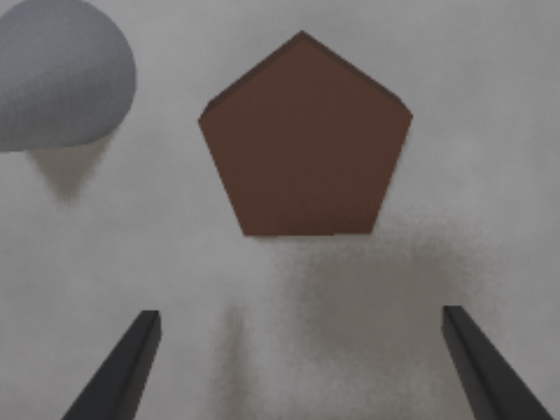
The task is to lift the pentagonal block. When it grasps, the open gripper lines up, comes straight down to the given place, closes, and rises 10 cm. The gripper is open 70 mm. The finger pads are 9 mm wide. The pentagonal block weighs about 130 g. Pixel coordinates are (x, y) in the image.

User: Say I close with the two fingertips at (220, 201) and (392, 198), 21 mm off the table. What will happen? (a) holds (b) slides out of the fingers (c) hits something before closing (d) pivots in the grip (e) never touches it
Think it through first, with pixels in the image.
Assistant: Way in: clear.
The fingers overlap it by 13 mm from their tips.
Width at the pads: 58 mm
Once gripped, the pads press on it about 20° from head-on.
Weight: about 130 g
Center of mass: (304, 139), 24 mm horizontally from the middle of where it's gripped
The pads can hold that.
Answer: a
